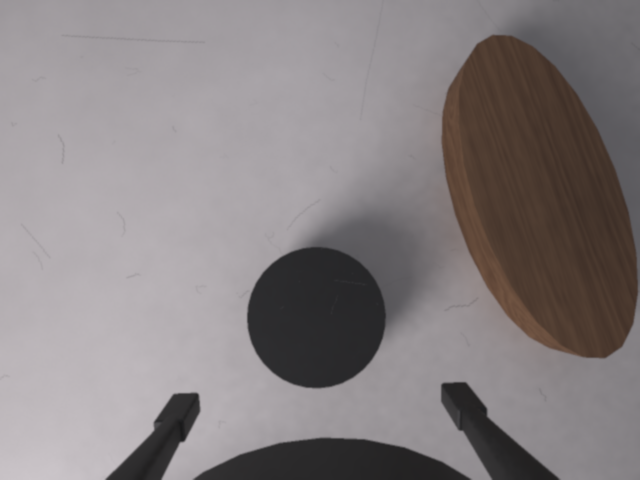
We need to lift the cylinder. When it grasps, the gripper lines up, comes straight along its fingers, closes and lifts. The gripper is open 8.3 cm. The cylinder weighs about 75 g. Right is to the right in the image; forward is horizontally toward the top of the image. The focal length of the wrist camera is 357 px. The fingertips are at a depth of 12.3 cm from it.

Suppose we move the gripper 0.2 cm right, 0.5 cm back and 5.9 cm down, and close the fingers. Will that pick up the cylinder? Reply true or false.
false
